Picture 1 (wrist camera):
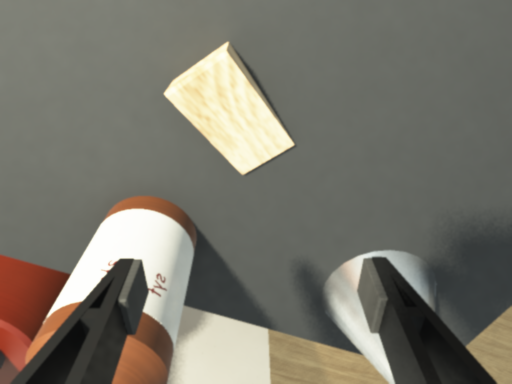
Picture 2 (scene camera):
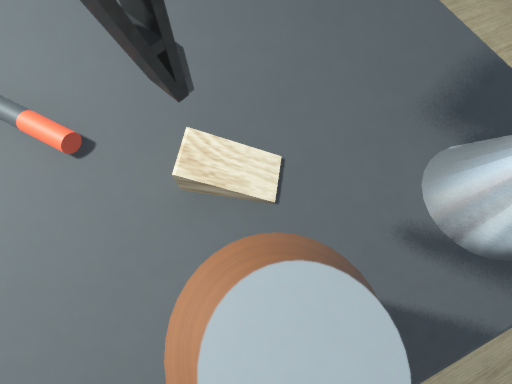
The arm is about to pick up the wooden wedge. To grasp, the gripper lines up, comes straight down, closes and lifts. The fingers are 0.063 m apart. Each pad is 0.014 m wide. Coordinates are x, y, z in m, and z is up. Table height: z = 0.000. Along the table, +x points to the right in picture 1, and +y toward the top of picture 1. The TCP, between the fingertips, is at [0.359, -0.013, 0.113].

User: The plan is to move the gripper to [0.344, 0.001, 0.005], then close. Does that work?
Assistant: Yes

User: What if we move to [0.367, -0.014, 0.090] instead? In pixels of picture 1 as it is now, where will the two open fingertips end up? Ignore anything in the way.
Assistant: [184, 232] and [365, 232]

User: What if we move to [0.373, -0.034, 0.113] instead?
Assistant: [199, 324] and [392, 323]

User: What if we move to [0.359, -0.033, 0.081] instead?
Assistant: [173, 256] and [332, 255]

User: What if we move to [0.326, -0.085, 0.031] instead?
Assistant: [142, 267] and [250, 266]

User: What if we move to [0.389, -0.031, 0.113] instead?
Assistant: [247, 317] and [443, 316]

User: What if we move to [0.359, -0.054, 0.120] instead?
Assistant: [159, 382] and [347, 380]
